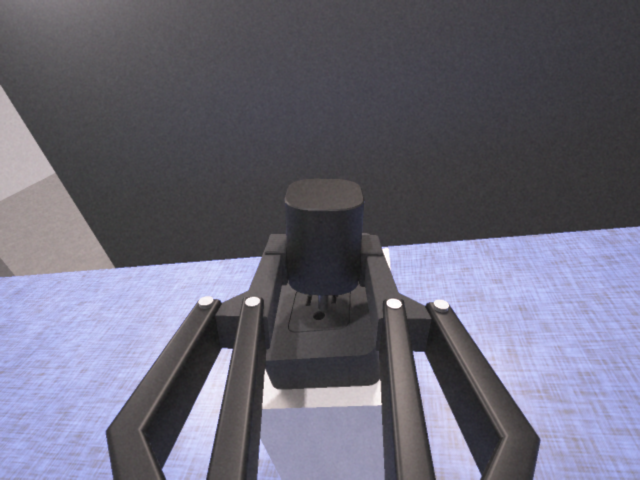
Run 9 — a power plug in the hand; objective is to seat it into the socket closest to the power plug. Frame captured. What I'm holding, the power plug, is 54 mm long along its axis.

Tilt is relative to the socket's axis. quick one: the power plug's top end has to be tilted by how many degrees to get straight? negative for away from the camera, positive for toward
+2°
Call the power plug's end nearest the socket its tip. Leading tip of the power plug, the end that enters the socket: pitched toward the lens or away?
Toward the lens
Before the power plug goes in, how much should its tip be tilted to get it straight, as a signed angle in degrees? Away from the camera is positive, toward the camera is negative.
+2°
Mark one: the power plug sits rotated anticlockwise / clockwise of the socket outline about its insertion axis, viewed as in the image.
anticlockwise
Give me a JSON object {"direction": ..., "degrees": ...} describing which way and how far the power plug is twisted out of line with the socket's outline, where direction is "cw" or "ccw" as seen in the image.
{"direction": "ccw", "degrees": 5}
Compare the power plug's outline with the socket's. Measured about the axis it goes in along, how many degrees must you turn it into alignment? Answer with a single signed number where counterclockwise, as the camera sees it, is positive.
-5 degrees
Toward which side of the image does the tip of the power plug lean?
Left
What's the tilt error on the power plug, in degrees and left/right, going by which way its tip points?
12° left
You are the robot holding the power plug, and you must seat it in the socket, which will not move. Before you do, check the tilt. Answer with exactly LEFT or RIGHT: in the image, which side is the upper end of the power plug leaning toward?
RIGHT
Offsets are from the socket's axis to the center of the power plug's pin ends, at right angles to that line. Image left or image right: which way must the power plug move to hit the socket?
Image left
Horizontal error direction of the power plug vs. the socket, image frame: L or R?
R
